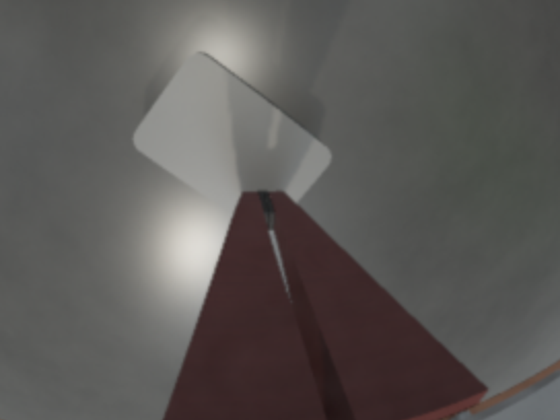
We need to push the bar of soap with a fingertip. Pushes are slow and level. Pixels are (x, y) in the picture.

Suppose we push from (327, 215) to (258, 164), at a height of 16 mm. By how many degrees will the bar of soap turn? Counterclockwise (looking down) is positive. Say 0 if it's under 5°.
0
